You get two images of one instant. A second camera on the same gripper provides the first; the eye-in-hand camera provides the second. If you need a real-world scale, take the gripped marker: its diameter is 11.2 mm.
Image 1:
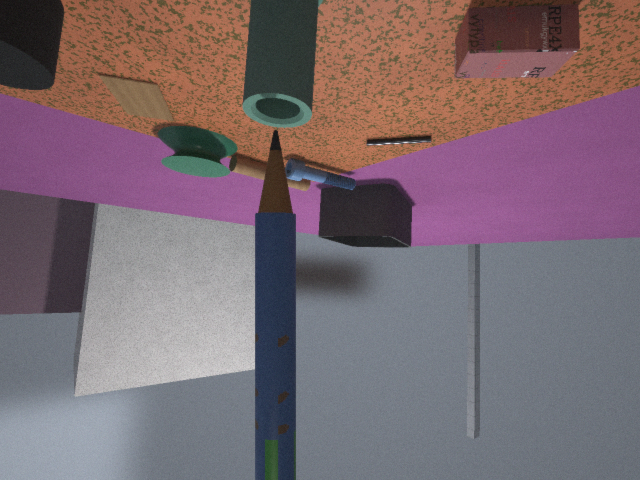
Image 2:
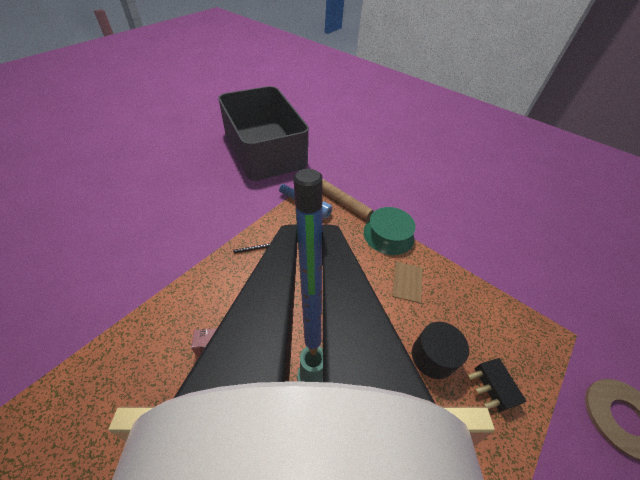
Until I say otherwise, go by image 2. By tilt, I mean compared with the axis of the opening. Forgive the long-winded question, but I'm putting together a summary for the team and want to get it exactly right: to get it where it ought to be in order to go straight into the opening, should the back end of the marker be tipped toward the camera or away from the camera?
Toward

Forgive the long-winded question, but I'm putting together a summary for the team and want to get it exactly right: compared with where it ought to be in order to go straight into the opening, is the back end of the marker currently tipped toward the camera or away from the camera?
Away

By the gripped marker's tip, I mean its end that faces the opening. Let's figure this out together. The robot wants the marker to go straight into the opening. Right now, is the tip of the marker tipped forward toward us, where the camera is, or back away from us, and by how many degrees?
Forward toward us, 5.6 degrees.

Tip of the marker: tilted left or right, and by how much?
Right by 3.5°

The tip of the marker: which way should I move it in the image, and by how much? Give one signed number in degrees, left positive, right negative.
3.5°

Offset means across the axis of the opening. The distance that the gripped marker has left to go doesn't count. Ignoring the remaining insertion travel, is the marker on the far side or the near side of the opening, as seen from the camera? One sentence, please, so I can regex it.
It is on the near side.

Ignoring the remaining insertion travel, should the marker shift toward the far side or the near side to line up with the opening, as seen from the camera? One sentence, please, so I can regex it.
It should shift toward the far side.
